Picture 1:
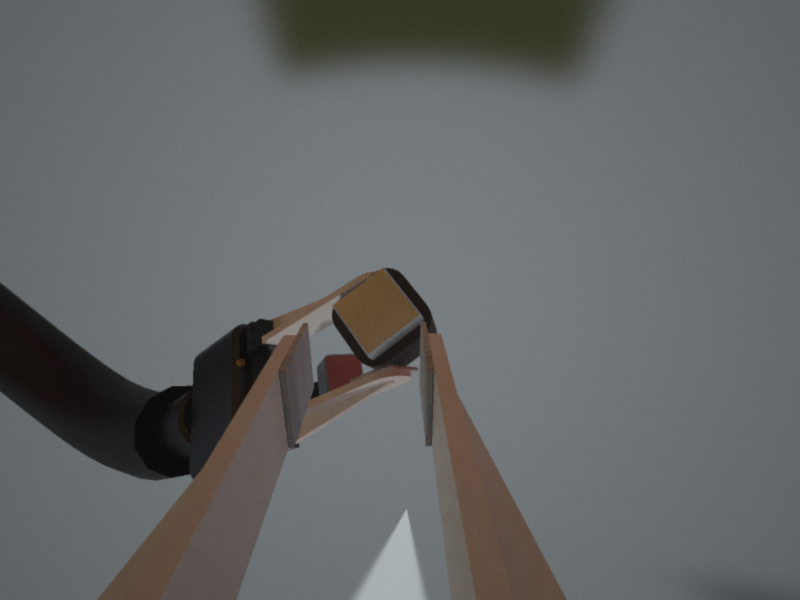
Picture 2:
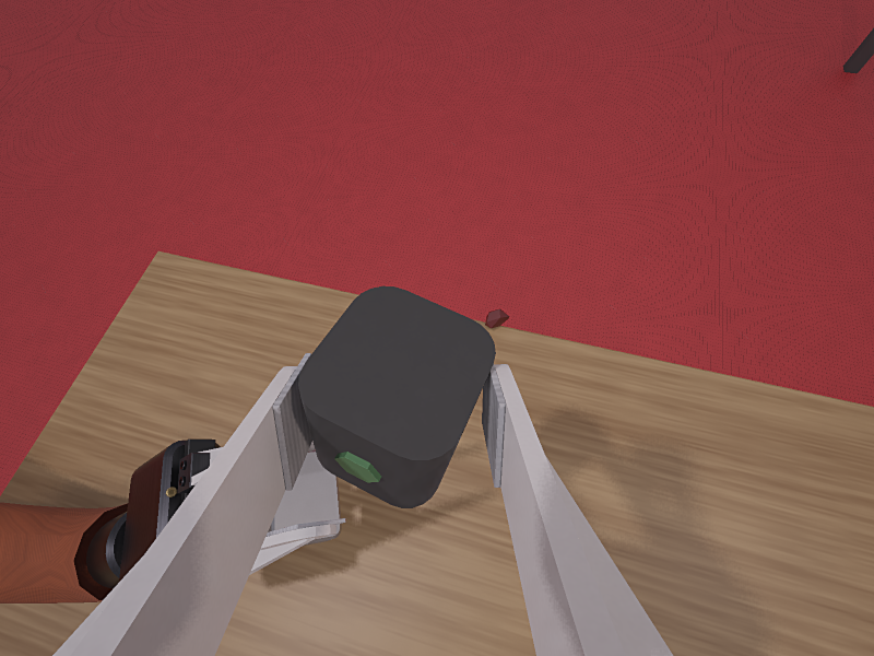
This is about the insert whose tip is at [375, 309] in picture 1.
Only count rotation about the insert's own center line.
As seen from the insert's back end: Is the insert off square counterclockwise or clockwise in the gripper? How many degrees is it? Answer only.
25° clockwise
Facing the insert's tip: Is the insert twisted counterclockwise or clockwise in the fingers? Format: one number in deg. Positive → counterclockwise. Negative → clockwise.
25
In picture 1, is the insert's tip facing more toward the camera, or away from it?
toward
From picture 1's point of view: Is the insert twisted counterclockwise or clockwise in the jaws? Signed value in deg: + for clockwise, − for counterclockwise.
-25
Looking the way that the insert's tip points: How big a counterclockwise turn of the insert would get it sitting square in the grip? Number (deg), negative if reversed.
25
